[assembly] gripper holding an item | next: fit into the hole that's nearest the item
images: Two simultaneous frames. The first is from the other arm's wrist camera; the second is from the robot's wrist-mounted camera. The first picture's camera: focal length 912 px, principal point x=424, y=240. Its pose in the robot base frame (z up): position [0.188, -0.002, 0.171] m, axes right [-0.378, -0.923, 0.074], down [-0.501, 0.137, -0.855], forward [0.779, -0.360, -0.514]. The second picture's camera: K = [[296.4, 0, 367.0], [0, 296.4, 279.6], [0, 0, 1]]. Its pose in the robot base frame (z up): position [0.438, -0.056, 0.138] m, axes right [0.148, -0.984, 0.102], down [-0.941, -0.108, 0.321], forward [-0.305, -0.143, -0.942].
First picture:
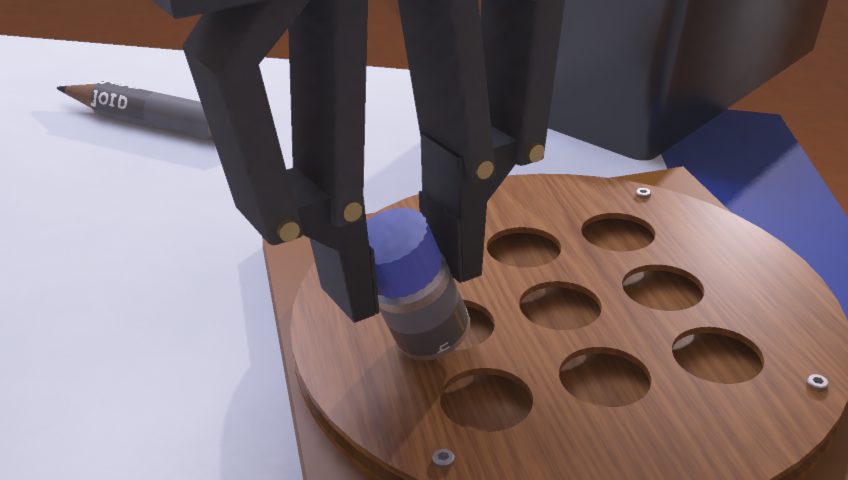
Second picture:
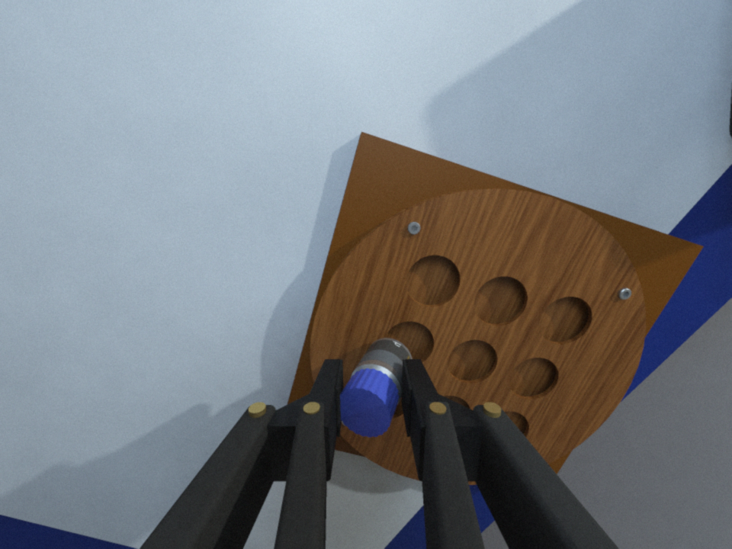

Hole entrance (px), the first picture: x=452, y=323
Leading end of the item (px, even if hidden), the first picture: x=435, y=334
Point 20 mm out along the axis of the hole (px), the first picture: x=451, y=263
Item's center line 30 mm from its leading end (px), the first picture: x=399, y=257
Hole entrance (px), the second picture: x=408, y=344
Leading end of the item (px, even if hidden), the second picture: x=390, y=356
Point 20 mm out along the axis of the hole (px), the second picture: x=415, y=369
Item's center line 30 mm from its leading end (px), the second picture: x=369, y=398
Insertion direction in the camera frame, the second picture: [0.00, -0.29, 0.96]
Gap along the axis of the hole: 3 mm
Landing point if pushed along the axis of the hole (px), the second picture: x=390, y=353
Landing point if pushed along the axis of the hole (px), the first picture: x=435, y=342

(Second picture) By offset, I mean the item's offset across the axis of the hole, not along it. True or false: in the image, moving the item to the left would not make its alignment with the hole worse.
False

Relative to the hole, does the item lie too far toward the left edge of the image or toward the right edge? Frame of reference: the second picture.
It lies too far toward the left edge.

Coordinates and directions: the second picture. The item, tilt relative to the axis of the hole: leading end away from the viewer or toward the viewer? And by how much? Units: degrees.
Away, 4°

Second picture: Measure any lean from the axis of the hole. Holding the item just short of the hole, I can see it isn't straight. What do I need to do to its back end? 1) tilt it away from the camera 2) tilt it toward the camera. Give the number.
1

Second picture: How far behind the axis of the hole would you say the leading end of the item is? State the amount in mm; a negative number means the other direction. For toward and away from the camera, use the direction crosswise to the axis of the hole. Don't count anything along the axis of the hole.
3
